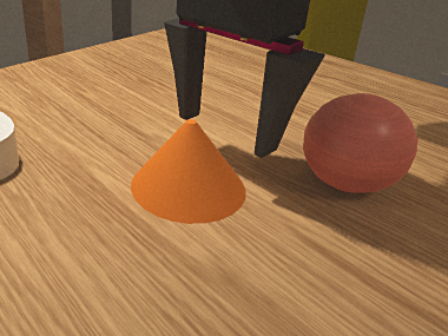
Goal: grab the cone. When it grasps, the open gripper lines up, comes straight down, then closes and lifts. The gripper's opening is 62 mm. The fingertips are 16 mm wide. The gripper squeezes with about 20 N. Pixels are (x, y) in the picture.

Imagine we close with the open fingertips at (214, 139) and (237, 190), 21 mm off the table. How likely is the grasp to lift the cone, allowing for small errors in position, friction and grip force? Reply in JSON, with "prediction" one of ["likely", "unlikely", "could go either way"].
{"prediction": "unlikely"}
